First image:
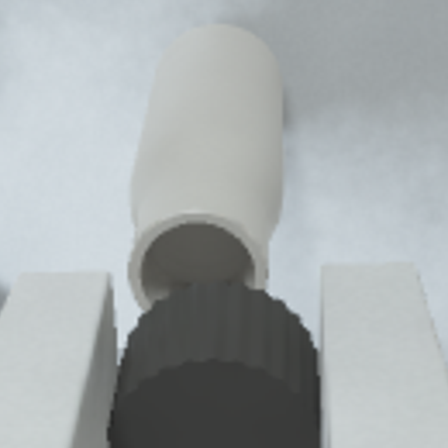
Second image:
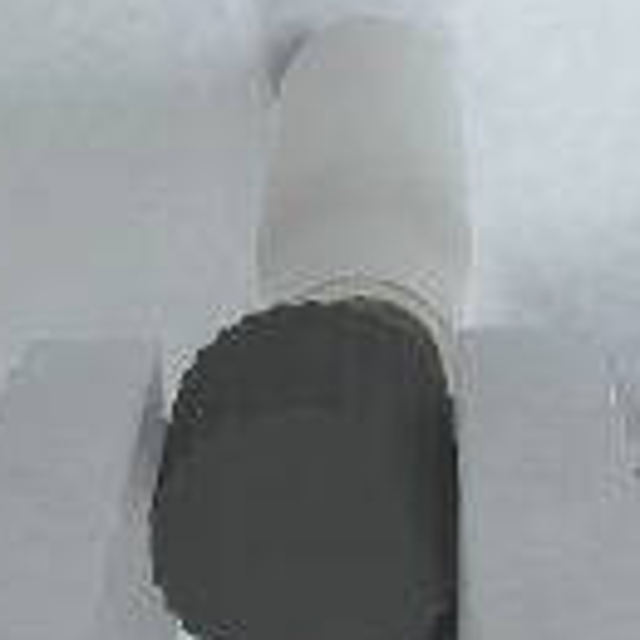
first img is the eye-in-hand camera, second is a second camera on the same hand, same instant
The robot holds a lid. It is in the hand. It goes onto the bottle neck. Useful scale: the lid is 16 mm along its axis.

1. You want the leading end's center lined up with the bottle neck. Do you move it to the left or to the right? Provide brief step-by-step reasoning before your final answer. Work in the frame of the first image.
Leading end at [220, 371], bottle neck at [197, 275]
Gap along the axis ≈ 16.3 mm
Pushed straight on, it lands at [225, 300]
Its miss has a component of 29.5 px to the right
Scale that way ≈ 9.03 px/mm
Offset = 29.5 / 9.03 = 3.3 mm
=> left

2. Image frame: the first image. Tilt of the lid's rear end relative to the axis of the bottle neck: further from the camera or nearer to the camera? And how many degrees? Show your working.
Leading end at [220, 371]
10 mm back along its center line: [216, 421]
If it were straight, that would be at [216, 421]
The difference has a component of 0.7 px nearer to the camera
At about 8.95 px/mm, that's 0.7 / 8.95 = 0.1 mm
Its rear end leans asin(0.1 / 10) = 1° that way, so its leading end points further from the camera
=> 1° nearer

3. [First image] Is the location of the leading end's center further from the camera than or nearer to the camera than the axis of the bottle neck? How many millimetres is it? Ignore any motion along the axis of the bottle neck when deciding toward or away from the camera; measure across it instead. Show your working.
The first image: leading end at [220, 371], bottle neck at [197, 275]
The second image: leading end at [314, 432], bottle neck at [360, 372]
Let g be the gap along the axis, d the offset away from the first image's camera, and s the offset to the right in the first image
s ≈ 3.3 mm
In the first image it looks 9.4 mm out along the axis: 0.43 g + 0.9 d - 0.02 s = 9.4
In the second image it looks 4.3 mm out along the axis: 0.42 g - 0.9 d - 0.06 s = 4.3
Solving: g = 16.4 mm, d = 2.7 mm
=> 2.7 mm further
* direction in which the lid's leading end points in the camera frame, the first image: [0.06, -0.50, 0.86]
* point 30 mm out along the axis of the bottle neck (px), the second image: [353, 568]
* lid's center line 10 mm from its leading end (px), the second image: [309, 501]
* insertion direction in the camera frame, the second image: [0.06, -0.50, 0.87]
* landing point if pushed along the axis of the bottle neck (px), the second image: [321, 337]
